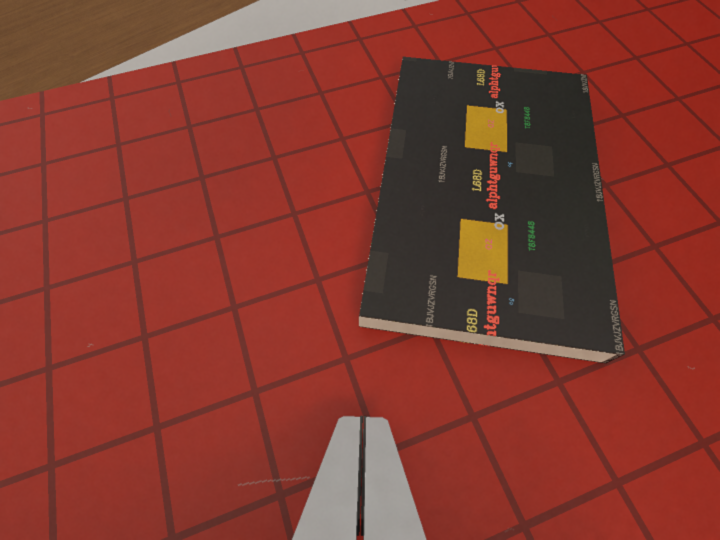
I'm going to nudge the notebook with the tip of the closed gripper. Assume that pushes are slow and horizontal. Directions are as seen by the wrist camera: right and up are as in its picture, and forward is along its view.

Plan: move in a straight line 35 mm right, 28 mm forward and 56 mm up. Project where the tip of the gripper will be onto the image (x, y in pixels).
(456, 244)

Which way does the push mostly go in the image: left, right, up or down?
up

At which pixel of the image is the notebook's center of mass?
(487, 184)

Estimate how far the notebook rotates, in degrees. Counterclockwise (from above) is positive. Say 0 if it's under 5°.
0

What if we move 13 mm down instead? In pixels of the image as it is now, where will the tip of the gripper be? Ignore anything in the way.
(363, 465)

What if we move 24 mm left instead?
(283, 423)

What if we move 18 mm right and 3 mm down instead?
(422, 433)
